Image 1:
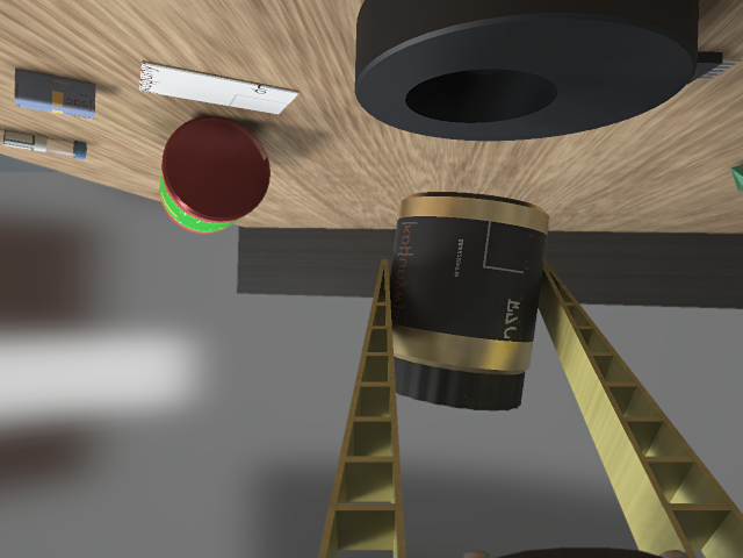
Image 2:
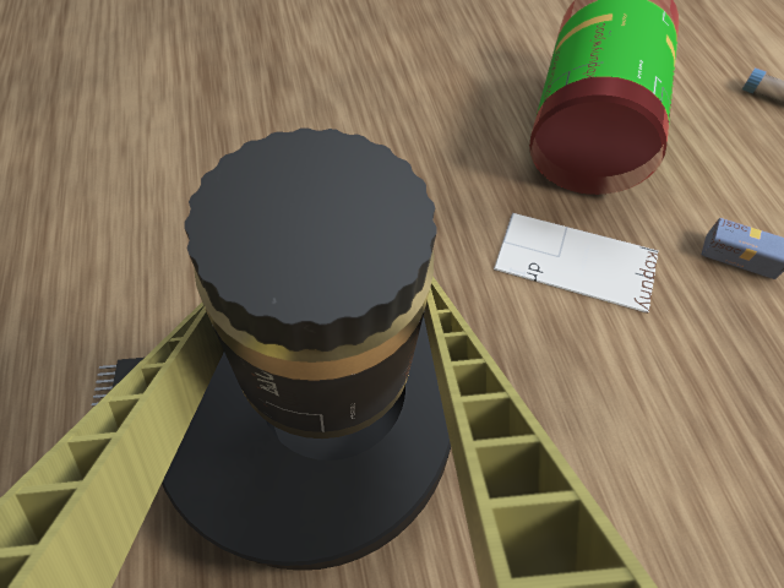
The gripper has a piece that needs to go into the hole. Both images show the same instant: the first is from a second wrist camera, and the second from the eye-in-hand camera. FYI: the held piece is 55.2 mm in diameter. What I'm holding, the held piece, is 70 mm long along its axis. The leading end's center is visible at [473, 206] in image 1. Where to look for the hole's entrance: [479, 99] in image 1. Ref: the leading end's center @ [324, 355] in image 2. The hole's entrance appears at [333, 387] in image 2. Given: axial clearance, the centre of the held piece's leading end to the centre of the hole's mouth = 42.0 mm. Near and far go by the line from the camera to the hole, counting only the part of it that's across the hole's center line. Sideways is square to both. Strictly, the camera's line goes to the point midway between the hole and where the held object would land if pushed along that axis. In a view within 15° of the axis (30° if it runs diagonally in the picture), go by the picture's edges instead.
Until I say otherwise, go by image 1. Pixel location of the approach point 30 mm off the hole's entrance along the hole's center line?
[477, 177]
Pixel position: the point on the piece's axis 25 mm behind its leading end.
[464, 272]
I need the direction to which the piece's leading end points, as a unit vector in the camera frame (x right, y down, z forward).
[0.13, -0.99, -0.01]
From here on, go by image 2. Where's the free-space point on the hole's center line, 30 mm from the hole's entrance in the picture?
[322, 355]
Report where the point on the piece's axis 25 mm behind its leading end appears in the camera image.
[321, 318]
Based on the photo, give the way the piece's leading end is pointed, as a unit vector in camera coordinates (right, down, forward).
[-0.06, 0.51, 0.86]
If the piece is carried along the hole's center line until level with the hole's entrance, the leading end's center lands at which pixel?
[339, 400]
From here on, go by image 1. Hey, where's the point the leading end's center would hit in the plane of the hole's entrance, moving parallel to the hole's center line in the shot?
[476, 94]
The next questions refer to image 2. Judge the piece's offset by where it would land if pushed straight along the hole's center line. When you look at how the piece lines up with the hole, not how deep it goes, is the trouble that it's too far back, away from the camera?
No
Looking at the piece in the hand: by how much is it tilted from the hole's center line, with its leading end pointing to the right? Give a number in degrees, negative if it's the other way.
-6
